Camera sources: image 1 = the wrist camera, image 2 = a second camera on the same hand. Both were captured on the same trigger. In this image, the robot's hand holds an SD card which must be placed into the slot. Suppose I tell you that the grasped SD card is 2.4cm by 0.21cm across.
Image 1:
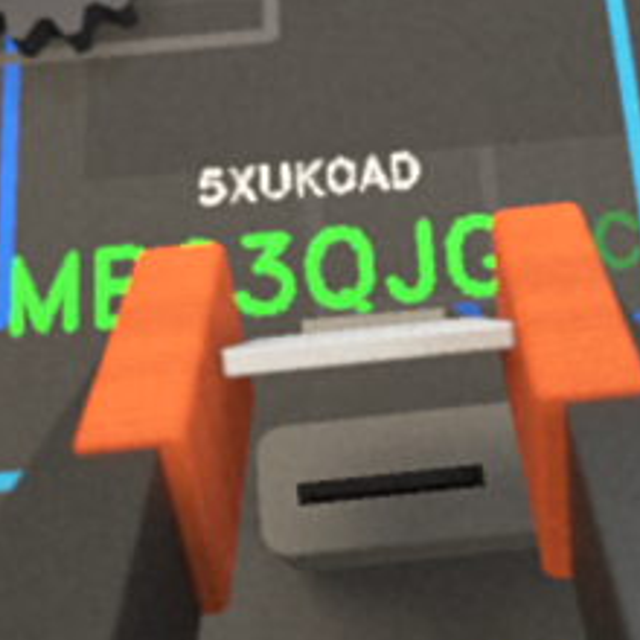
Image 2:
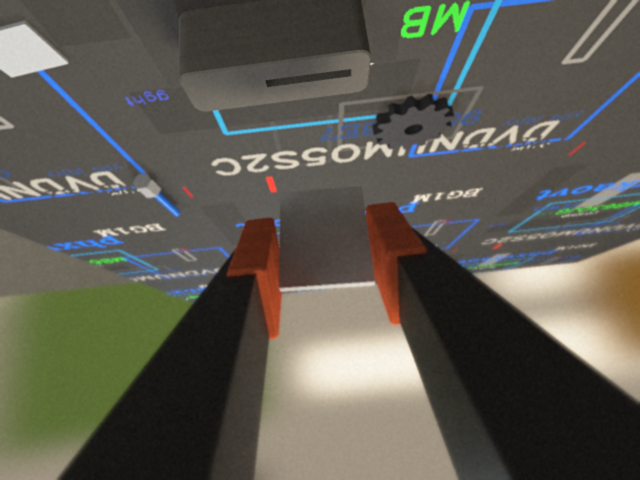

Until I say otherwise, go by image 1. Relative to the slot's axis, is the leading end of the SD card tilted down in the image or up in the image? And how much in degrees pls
up, 18 deg
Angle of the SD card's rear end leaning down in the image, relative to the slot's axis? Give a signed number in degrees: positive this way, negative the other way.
+18
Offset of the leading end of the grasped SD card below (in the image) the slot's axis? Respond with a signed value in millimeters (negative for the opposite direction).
-11.4
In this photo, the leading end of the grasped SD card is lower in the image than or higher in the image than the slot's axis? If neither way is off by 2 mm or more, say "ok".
higher
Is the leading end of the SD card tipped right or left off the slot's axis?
left
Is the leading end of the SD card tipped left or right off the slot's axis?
left
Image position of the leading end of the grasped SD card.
(367, 337)
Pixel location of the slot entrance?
(390, 484)
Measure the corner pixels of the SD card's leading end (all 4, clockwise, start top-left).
(258, 339), (474, 317), (476, 336), (260, 358)
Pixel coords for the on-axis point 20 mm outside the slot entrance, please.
(381, 457)
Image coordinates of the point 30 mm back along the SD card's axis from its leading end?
(369, 348)
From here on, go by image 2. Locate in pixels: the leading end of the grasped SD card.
(321, 191)
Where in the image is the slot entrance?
(308, 78)
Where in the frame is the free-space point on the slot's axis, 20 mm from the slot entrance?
(315, 138)
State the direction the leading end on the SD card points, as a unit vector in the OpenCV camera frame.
[-0.03, -0.82, 0.57]
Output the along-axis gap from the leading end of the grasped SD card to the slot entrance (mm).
30.9 mm
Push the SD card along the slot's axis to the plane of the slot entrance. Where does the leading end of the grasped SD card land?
(310, 102)
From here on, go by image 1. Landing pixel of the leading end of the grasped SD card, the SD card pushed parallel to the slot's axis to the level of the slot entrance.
(383, 401)
